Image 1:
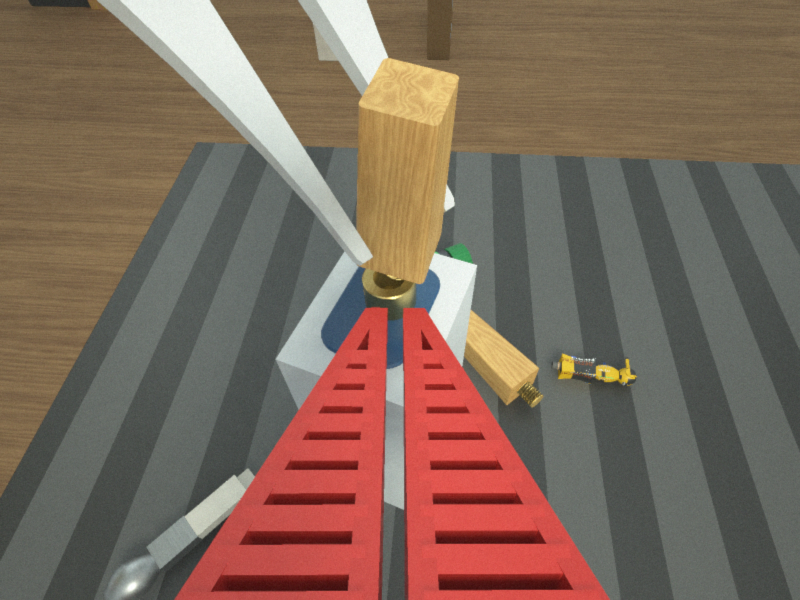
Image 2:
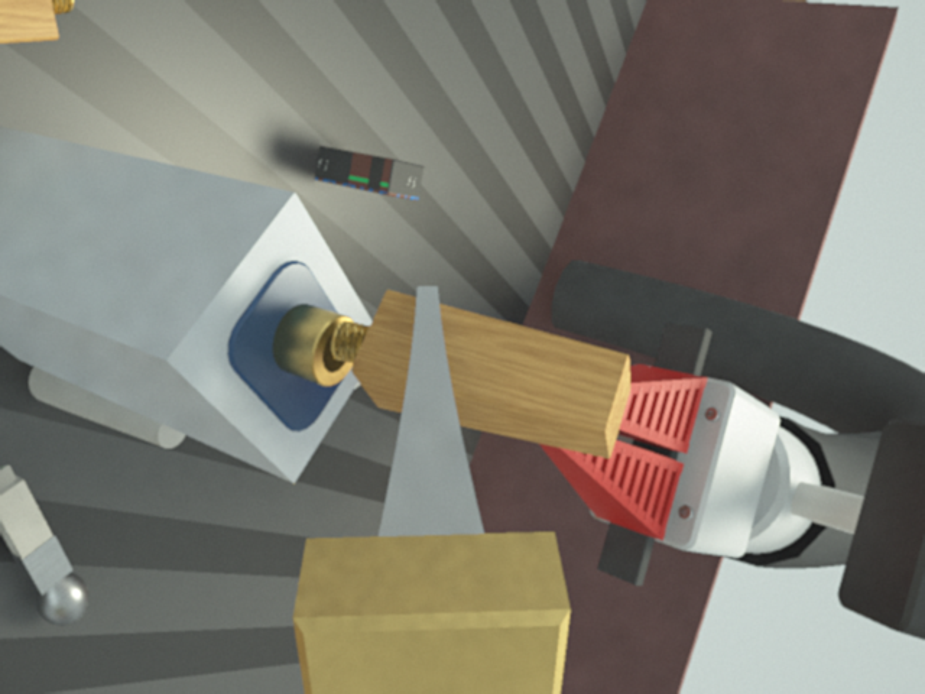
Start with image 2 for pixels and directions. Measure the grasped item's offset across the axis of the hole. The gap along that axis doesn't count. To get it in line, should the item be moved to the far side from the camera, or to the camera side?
To the far side from the camera, 2.2 mm.

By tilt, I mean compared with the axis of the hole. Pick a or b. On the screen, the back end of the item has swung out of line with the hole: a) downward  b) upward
b

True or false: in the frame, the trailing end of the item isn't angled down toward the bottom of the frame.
True

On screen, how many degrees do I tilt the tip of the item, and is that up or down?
4°, up

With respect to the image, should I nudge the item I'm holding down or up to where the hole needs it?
down

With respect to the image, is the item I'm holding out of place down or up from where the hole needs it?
up

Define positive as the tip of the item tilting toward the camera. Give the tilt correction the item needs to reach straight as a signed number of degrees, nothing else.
-7

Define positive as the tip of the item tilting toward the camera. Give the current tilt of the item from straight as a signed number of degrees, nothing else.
7
